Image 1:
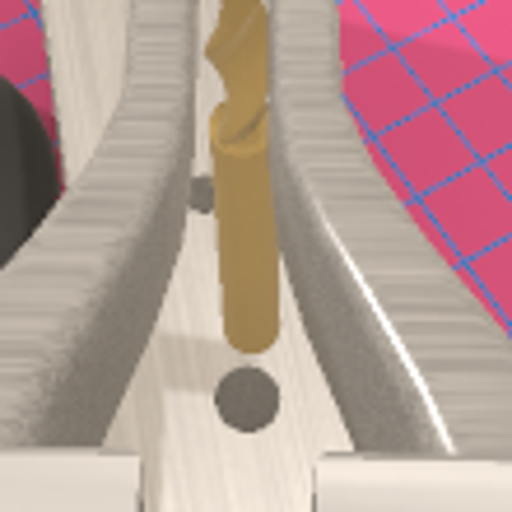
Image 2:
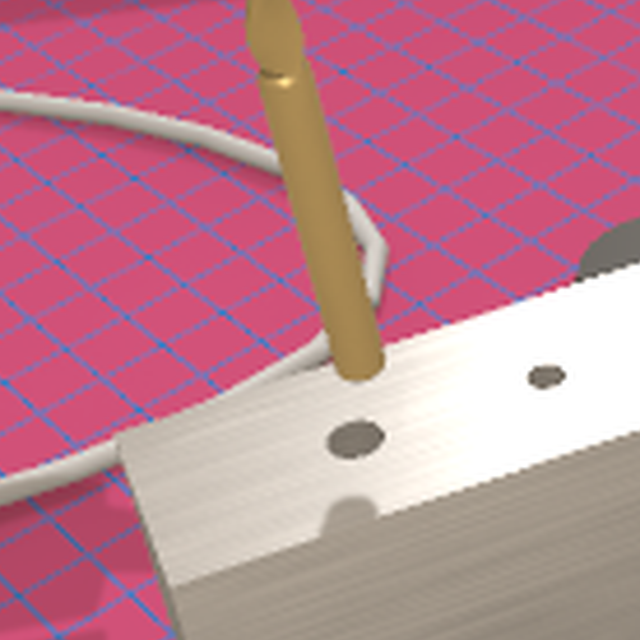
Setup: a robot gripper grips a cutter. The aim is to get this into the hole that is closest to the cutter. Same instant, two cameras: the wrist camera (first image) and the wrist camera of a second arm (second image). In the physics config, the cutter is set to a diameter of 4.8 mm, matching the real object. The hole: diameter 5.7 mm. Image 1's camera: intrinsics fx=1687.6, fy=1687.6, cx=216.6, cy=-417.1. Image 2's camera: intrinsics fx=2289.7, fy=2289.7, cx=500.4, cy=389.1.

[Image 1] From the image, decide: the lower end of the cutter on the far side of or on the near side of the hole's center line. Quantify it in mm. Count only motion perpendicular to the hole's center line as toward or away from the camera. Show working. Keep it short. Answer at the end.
Image 1: bottom at (251, 328), hole at (247, 398)
Image 2: bottom at (361, 369), hole at (355, 439)
Let g be the gap along the axis, d the offset away from image 1's camera, and s the offset to the right in image 1
s ≈ 0.3 mm
In image 1 it looks 5.4 mm out along the axis: 0.42 g + 0.91 d = 5.4
In image 2 it looks 6.3 mm out along the axis: 0.78 g - 0.04 d - 0.63 s = 6.3
Solving: g = 8.4 mm, d = 2.0 mm
Answer: far side, 2.0 mm
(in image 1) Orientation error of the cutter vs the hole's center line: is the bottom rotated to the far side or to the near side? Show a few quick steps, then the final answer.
If it were straight, the cutter would be seen about 27° from end-on
It's seen about 24° from end-on
Its tail end leans 27 - 24 = 3° to the near side, so its bottom points to the far side
Answer: far side
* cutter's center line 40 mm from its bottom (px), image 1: (239, 64)
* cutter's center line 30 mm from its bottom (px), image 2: (289, 94)
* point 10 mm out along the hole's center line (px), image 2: (337, 358)
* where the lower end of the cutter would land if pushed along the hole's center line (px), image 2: (376, 437)
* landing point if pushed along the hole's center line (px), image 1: (251, 375)
